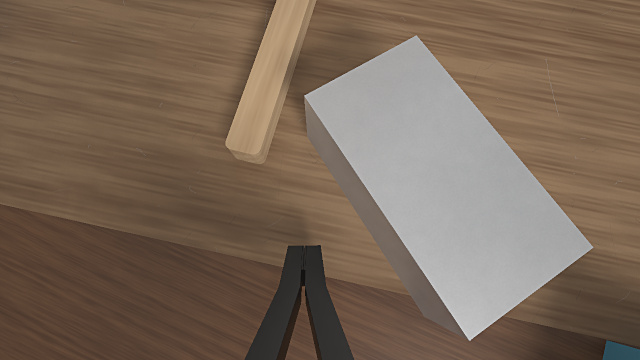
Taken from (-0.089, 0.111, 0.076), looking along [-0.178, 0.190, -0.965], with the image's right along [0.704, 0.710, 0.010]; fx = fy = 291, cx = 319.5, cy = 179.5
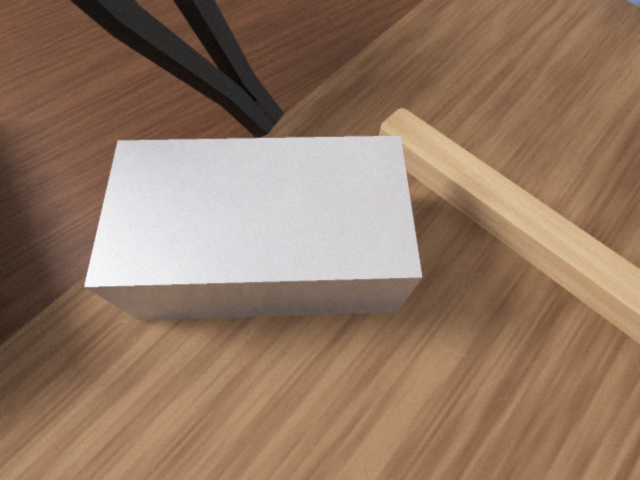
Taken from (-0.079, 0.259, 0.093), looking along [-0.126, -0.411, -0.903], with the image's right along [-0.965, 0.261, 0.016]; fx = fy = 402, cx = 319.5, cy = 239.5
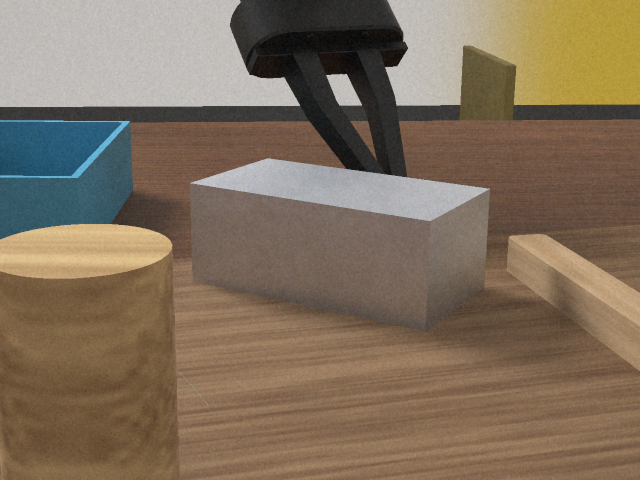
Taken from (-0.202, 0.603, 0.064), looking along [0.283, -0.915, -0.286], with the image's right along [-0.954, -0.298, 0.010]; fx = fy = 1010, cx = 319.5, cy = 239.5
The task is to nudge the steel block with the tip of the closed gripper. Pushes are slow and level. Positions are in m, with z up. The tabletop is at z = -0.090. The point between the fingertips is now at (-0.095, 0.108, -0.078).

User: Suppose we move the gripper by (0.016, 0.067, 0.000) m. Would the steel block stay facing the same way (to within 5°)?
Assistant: Yes.

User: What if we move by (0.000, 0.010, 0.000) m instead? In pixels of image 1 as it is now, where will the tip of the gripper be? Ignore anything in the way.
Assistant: (319, 239)

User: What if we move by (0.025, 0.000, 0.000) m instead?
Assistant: (339, 290)

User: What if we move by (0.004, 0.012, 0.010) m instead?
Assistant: (327, 240)
